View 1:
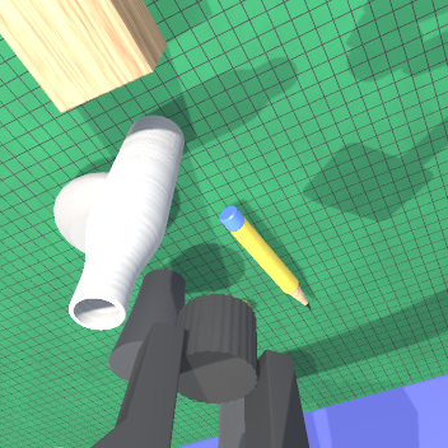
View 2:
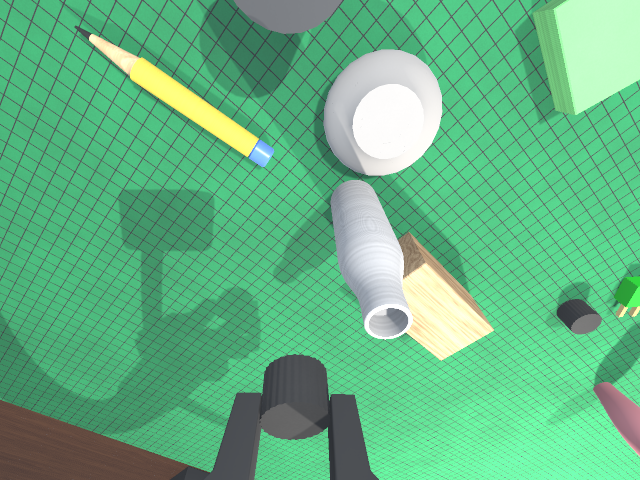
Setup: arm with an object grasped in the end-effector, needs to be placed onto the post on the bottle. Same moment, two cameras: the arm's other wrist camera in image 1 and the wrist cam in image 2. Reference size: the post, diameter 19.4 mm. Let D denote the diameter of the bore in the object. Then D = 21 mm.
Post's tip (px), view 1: (97, 313)
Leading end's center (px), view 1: (217, 320)
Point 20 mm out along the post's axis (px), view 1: (77, 371)
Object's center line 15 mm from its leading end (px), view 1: (213, 365)
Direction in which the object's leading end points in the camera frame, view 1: [0.00, -0.48, 0.88]
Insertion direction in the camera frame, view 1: [-0.03, -0.51, 0.86]
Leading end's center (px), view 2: (295, 374)
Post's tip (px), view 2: (388, 322)
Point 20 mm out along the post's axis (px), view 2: (400, 366)
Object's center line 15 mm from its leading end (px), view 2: (295, 411)
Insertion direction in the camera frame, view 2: [-0.03, -0.51, 0.86]
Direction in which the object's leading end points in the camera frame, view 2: [-0.07, -0.53, 0.84]
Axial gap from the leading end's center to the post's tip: 7.6 mm
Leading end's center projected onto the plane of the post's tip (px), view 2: (296, 358)
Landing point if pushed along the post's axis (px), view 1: (218, 300)
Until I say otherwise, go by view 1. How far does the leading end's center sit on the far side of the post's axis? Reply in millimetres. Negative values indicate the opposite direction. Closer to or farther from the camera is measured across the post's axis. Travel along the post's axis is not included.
-15.3
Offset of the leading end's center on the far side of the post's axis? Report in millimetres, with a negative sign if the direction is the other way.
-15.3
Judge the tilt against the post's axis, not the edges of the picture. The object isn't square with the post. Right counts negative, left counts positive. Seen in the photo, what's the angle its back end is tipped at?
2°
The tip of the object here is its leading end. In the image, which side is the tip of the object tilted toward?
Right
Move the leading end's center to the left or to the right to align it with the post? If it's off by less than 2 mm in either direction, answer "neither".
Left
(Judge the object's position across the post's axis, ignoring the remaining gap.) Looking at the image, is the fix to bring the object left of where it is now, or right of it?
The fix is to bring it left.
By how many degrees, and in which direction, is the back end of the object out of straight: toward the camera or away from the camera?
2°, toward the camera
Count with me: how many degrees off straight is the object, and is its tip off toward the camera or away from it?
2 degrees, away from the camera.
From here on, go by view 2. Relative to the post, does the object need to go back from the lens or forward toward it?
Forward toward the lens, 16.3 mm.
